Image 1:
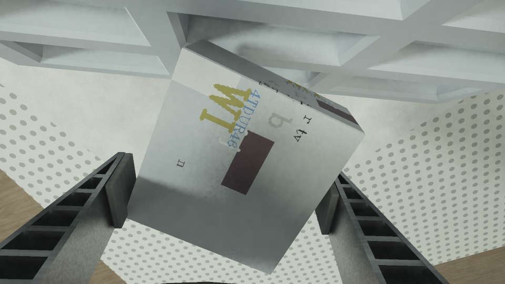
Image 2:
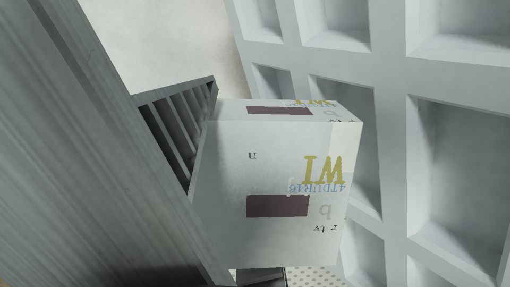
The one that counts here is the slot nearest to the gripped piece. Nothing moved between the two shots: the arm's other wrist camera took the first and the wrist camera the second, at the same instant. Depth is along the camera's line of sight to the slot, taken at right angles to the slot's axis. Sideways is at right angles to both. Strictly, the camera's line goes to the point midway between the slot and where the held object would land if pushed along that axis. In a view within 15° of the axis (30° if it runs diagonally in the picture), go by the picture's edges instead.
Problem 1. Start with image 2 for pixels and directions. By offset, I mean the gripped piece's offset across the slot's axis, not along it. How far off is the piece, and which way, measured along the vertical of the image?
7 mm toward the bottom

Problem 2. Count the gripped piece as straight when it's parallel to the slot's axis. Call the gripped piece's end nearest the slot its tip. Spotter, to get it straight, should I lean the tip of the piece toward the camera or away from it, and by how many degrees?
Away from the camera, 6°

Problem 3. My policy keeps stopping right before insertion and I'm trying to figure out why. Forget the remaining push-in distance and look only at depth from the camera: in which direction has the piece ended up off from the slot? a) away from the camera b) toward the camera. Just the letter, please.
b

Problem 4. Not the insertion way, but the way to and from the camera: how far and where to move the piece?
4 mm farther from the camera

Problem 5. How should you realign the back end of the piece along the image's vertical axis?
Tilt it down

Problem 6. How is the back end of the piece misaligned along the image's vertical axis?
Tilted up

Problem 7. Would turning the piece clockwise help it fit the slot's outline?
Yes.

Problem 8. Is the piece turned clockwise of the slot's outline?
No.
